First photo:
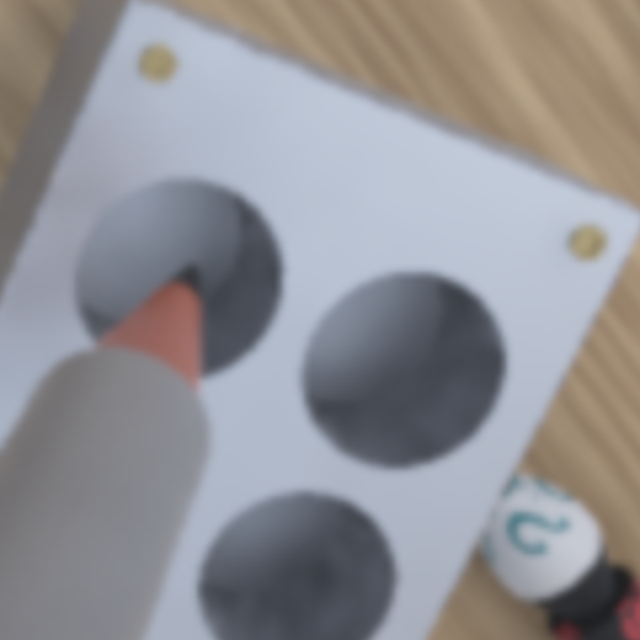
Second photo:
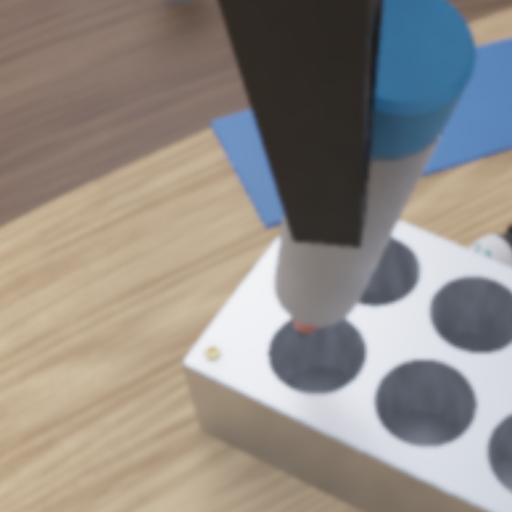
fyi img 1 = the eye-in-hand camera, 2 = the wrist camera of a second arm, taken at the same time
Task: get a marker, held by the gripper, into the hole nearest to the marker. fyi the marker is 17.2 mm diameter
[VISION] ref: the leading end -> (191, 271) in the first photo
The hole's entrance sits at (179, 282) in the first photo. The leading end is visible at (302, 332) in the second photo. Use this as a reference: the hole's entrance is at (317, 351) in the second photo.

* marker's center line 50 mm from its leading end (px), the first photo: (88, 497)
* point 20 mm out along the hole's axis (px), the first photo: (211, 330)
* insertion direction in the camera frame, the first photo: [-0.05, -0.29, 0.95]
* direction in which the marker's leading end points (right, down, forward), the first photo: [0.29, -0.44, 0.85]
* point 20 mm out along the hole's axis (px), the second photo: (314, 301)
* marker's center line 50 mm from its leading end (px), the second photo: (324, 263)
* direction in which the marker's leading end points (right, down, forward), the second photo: [-0.18, 0.17, 0.97]
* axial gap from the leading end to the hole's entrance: 7.7 mm
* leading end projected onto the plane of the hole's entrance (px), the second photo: (303, 350)
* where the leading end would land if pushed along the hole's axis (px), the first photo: (180, 254)

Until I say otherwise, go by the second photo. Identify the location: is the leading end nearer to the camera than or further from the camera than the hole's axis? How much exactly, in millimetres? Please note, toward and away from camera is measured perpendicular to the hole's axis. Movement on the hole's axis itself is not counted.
further, 0.6 mm

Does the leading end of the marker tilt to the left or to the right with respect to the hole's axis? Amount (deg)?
left, 6 degrees

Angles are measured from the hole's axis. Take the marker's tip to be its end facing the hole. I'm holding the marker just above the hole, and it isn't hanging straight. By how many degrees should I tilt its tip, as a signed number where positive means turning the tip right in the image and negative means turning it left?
6°

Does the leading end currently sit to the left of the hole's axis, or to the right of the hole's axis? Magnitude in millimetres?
left, 3.2 mm

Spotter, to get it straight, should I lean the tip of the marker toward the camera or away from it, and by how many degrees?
Toward the camera, 21°

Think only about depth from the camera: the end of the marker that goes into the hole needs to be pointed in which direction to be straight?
Toward the camera
